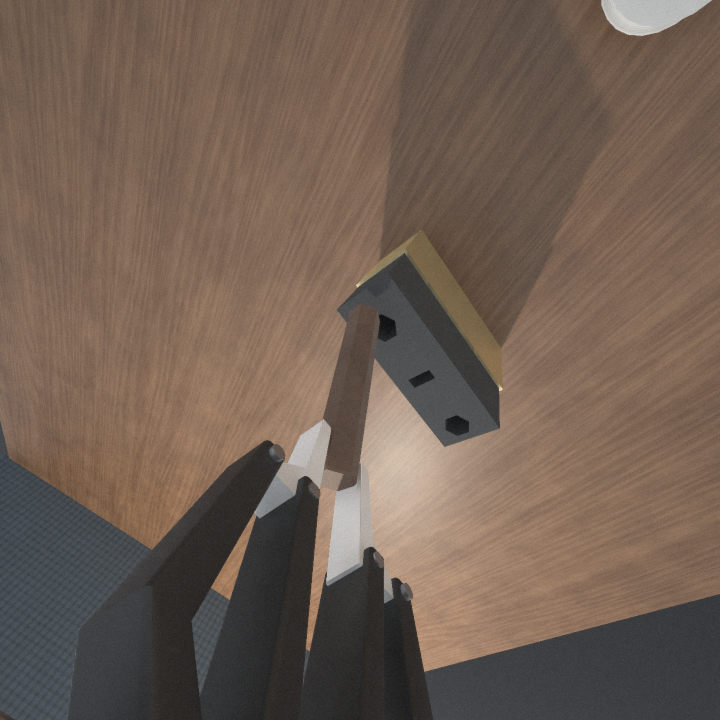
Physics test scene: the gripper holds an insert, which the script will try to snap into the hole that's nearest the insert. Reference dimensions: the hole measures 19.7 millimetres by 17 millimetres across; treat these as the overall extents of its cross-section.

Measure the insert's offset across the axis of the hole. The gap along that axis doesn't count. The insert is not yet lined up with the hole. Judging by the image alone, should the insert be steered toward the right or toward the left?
Toward the right

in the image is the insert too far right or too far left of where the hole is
too far left

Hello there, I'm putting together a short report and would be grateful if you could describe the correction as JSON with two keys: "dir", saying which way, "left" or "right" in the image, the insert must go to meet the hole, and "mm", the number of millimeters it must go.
{"dir": "right", "mm": 8.4}

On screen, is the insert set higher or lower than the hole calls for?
higher

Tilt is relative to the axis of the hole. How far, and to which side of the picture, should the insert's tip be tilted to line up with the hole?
10° to the right

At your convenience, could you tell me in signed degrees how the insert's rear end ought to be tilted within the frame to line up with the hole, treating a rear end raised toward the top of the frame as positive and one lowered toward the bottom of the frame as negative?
+12°

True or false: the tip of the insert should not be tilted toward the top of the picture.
True

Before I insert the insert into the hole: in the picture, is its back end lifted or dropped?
Dropped
